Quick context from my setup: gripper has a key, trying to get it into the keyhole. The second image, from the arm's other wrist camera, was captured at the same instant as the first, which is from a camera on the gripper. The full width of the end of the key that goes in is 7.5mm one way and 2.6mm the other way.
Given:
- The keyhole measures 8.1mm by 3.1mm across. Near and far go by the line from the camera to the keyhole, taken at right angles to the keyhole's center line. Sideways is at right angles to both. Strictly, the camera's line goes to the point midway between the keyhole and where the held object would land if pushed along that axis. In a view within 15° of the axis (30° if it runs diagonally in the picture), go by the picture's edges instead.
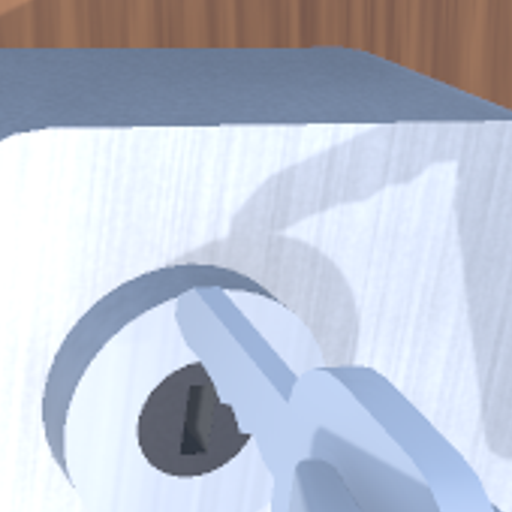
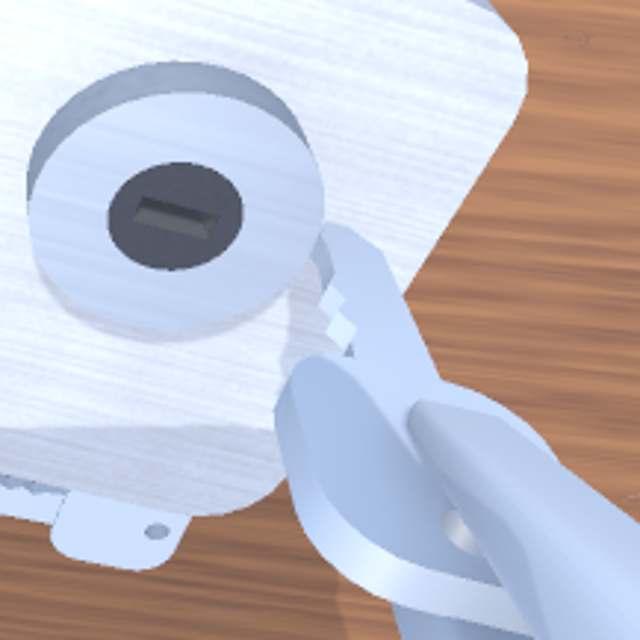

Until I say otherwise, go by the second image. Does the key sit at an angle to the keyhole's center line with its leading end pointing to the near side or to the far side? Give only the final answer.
far side

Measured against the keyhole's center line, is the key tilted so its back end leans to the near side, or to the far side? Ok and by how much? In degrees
near side, 5°
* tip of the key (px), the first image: (188, 305)
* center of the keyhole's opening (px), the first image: (198, 419)
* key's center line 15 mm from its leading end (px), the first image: (259, 396)
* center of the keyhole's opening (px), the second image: (175, 217)
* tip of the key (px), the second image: (331, 234)
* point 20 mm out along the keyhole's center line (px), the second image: (207, 361)
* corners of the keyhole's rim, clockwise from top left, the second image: (142, 195), (219, 215), (206, 239), (131, 220)
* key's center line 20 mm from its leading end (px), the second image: (385, 369)
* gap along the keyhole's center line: 2.3 mm
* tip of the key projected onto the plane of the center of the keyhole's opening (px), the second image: (325, 220)
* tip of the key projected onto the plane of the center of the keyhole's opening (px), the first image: (177, 295)

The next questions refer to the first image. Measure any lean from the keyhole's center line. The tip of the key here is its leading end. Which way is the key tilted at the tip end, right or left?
Right
